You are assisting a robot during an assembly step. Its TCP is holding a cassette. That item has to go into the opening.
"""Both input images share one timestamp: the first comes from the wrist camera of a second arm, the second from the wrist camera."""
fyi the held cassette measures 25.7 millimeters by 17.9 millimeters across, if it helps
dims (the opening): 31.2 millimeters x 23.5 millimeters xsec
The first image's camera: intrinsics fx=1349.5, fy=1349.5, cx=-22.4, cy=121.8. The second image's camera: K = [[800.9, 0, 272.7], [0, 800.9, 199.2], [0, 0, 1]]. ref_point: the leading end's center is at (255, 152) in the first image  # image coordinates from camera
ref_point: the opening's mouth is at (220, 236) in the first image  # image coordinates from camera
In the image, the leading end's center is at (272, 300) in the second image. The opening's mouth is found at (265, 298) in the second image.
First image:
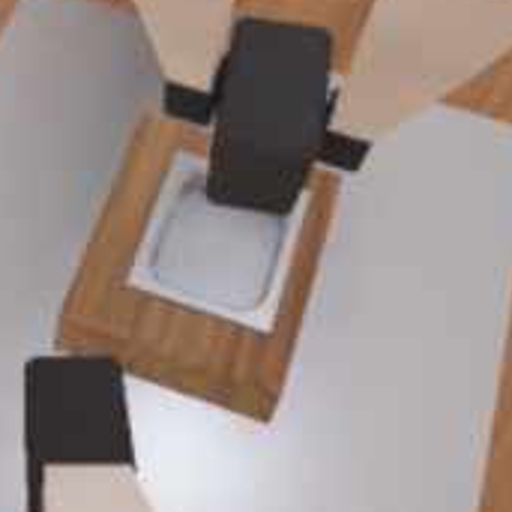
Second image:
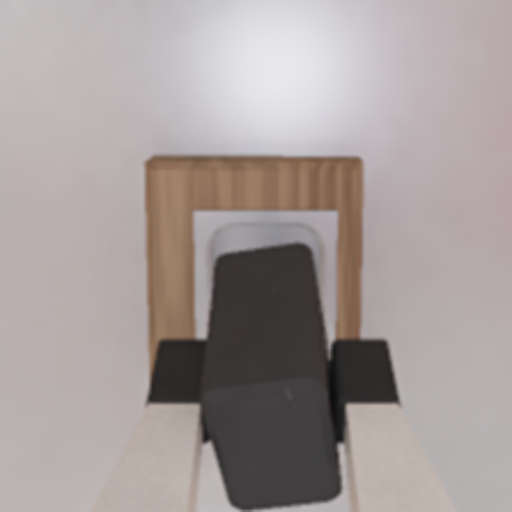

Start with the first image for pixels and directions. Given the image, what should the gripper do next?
Swing the cassette's tail end 20.5 degrees to the far side, pivoting on its leading end. Twist it 9.6 degrees clockwise, as seen from its tail end. Shift the cassette 0.6 cm to the near side. Then push it straight in.

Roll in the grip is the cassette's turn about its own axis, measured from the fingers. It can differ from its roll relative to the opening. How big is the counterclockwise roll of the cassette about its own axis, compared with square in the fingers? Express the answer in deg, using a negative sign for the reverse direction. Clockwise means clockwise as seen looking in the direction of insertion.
9.6
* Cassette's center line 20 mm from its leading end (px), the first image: (266, 118)
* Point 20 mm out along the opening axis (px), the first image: (237, 180)
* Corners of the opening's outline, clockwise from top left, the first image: (188, 166), (291, 199), (256, 313), (147, 275)
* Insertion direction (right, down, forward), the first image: [-0.03, 0.64, 0.77]
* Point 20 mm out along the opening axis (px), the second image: (264, 327)
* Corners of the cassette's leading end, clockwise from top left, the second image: (220, 255), (303, 243), (321, 342), (244, 352)
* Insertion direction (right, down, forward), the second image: [0.01, -0.16, 0.99]
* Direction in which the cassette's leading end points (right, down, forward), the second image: [-0.01, -0.49, 0.87]
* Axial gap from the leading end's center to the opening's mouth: 2.3 cm
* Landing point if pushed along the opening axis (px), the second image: (273, 270)
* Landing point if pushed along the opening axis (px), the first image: (236, 217)

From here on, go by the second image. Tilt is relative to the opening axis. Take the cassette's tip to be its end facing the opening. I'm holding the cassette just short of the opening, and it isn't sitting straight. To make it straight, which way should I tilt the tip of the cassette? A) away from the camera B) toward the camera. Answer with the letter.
A

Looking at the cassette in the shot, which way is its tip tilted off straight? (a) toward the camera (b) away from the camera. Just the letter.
a
